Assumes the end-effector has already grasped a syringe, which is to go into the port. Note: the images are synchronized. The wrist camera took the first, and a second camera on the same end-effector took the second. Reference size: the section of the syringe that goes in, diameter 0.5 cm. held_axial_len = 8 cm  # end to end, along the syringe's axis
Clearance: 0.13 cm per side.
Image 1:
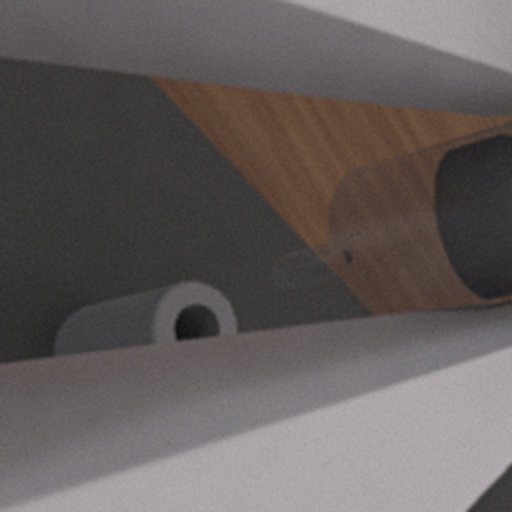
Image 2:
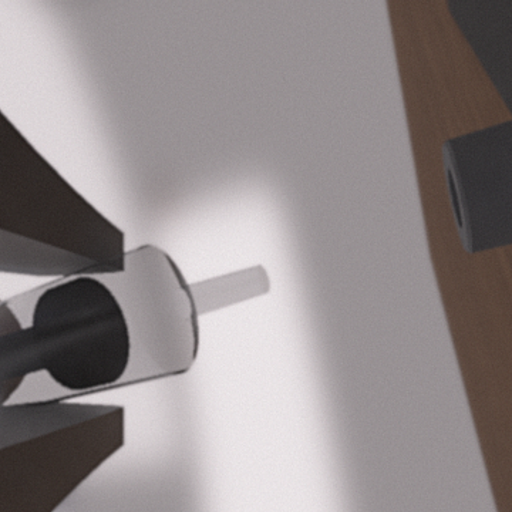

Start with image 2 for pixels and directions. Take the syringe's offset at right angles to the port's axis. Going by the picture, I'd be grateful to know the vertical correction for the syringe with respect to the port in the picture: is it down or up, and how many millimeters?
Up, 4.0 mm

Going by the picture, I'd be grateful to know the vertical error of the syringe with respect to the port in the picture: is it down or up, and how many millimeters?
Down, 4.0 mm

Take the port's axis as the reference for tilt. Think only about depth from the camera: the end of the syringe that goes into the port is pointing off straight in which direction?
Toward the camera

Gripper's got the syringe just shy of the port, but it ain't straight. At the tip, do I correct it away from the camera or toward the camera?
Away

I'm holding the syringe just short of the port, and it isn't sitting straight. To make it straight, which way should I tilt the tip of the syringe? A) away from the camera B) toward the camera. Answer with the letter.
A

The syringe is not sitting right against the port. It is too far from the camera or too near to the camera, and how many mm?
Too near to the camera, by 5.3 mm.

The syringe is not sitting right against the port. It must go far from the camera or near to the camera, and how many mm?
Far from the camera, by 5.3 mm.

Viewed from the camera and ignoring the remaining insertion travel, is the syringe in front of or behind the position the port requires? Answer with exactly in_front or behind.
in_front

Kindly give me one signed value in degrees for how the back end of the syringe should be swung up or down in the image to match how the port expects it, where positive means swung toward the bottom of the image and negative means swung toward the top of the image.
-3°

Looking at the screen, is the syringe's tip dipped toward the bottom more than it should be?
No

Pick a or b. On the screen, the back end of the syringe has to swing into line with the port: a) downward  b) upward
b
